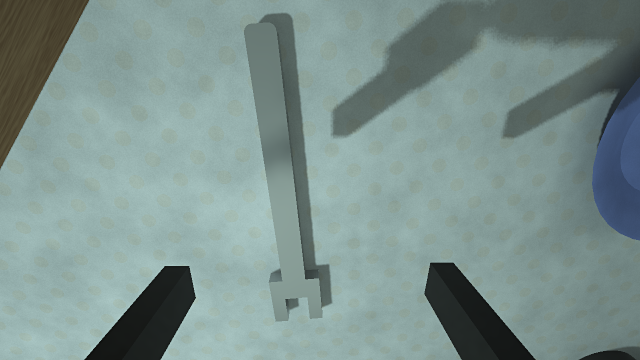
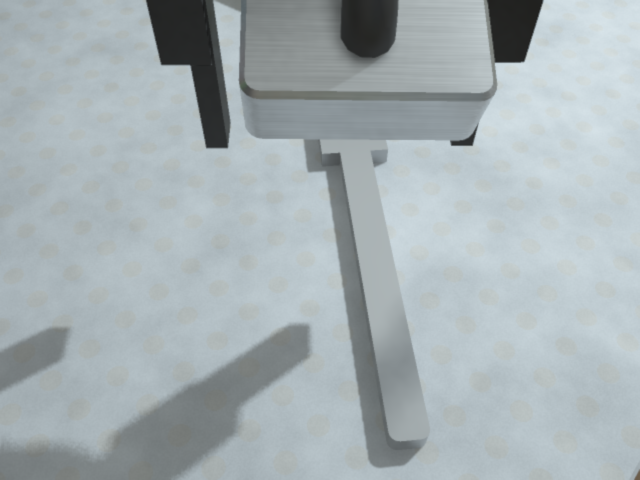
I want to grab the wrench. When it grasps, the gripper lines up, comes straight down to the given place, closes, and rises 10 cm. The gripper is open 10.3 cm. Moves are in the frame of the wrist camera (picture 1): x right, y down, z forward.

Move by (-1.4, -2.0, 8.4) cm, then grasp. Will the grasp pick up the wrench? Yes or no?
Yes

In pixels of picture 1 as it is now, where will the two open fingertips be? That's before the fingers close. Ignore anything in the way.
(231, 210) and (362, 209)
